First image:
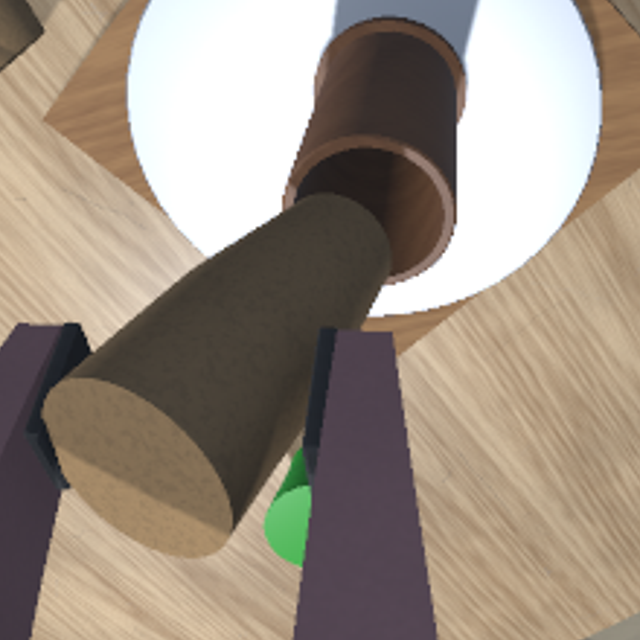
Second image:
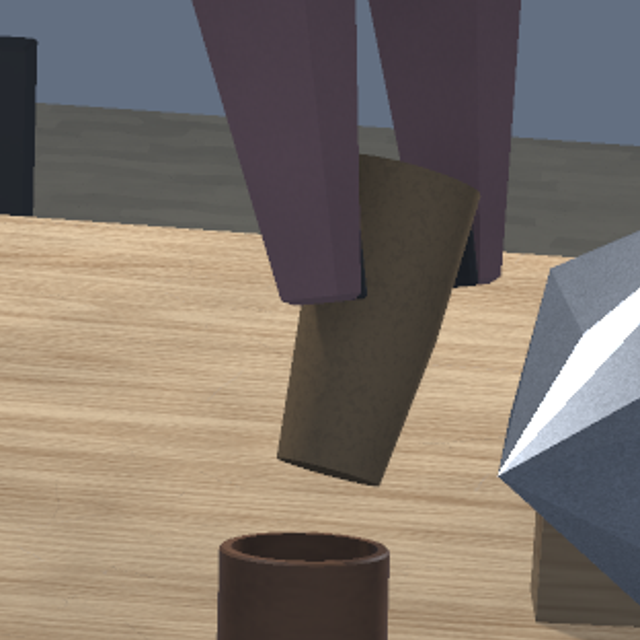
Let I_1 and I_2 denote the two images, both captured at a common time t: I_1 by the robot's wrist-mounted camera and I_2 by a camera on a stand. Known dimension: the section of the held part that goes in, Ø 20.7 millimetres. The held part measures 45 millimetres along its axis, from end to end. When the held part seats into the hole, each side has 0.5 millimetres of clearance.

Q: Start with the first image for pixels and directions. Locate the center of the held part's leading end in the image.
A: (336, 248)
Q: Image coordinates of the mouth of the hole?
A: (368, 216)
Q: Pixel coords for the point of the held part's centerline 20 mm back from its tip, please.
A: (261, 329)
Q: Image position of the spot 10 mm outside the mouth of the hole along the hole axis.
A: (362, 253)
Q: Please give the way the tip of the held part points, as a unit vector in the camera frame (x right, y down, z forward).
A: [0.34, -0.55, 0.76]
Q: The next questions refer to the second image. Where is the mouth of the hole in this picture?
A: (304, 547)
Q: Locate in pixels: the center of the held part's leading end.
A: (328, 472)
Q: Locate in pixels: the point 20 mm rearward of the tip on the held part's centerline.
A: (363, 341)
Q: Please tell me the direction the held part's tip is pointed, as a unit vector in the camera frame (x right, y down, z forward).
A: [-0.26, 0.96, -0.10]
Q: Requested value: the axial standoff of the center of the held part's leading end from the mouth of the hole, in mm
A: 10.9
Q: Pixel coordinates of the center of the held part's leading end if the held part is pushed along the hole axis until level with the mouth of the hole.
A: (325, 545)
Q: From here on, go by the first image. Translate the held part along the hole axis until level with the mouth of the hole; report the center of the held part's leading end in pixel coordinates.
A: (345, 206)
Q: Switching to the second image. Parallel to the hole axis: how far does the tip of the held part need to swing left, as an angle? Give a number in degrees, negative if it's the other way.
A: -14
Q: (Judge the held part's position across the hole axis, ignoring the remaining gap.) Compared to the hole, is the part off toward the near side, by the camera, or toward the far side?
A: Toward the far side, 1.7 mm.
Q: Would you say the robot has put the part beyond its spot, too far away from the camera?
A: Yes
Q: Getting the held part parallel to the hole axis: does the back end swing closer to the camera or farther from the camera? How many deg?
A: 13° closer
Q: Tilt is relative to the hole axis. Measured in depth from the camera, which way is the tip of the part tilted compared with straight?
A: Toward the camera
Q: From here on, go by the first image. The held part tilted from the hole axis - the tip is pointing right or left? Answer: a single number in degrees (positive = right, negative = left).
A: 19
